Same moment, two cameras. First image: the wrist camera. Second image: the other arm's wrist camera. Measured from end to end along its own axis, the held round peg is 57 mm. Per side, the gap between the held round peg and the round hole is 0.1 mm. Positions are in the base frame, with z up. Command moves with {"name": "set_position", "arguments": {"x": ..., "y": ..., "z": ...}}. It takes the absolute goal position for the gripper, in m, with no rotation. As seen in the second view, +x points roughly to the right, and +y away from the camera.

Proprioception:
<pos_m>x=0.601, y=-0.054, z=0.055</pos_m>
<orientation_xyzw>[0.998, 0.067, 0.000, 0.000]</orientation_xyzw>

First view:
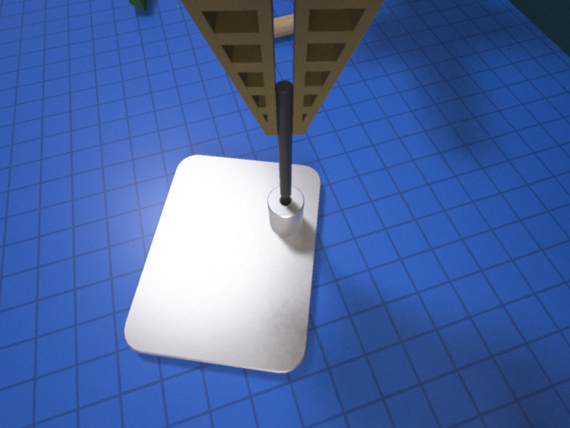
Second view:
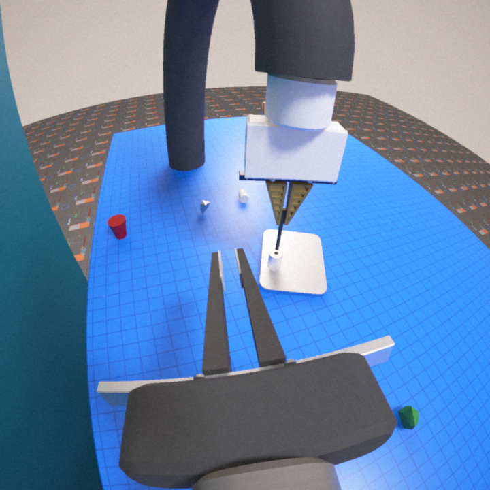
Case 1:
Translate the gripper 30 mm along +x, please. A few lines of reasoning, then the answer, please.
Now at x=0.601, y=-0.054, z=0.055
Move by x=0.030, y=0.000, z=0.000
x: 0.601 + 0.030 = 0.631
y: -0.054 + 0.000 = -0.054
z: 0.055 + 0.000 = 0.055
So: {"name": "set_position", "arguments": {"x": 0.631, "y": -0.054, "z": 0.055}}
